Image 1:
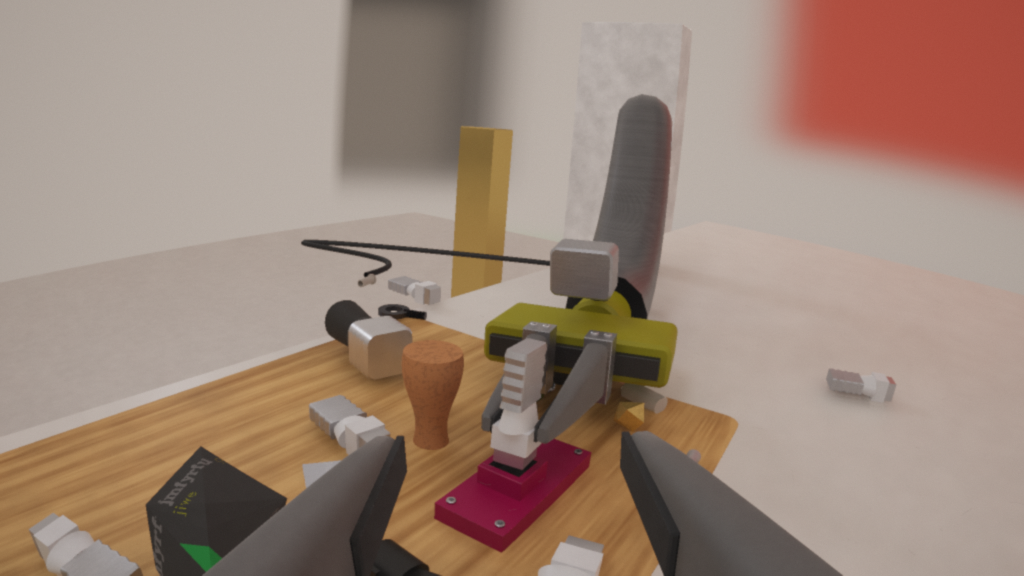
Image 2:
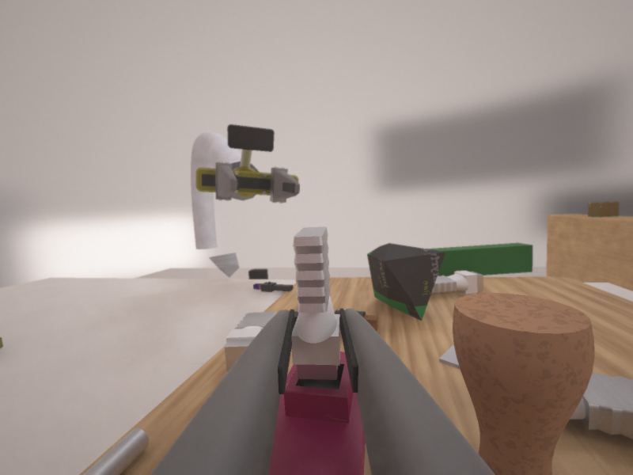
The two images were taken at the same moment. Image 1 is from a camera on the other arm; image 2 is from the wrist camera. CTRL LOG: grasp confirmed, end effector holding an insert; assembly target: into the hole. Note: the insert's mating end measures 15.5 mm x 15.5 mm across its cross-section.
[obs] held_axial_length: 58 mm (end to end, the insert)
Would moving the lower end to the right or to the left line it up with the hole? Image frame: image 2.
right
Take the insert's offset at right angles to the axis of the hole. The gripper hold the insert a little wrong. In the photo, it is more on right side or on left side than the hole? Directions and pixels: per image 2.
Left side
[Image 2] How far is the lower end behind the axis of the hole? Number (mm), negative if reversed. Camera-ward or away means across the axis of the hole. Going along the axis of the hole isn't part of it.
0.5
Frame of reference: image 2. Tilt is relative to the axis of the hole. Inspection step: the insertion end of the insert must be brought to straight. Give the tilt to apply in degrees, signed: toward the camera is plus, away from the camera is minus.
4°
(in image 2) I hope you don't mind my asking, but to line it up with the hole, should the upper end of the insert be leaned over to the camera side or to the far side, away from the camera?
Far side
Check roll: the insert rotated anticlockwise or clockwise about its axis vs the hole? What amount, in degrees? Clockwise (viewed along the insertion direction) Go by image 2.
anticlockwise, 6 degrees
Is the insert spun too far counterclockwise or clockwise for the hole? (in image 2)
Counterclockwise
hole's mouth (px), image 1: (513, 463)
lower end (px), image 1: (514, 459)
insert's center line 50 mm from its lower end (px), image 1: (525, 362)
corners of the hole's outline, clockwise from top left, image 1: (488, 464), (508, 449), (537, 461), (519, 477)
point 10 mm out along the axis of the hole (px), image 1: (515, 445)
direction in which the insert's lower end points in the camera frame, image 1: [-0.09, 0.97, 0.21]
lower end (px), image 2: (319, 367)
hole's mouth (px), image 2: (321, 374)
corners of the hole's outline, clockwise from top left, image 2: (306, 361), (344, 364), (339, 389), (295, 385)
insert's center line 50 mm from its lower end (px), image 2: (312, 250)
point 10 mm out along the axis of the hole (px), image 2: (319, 351)
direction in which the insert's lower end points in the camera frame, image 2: [0.05, 0.98, 0.17]
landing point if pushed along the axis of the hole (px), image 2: (319, 373)
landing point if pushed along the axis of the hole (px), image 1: (514, 463)
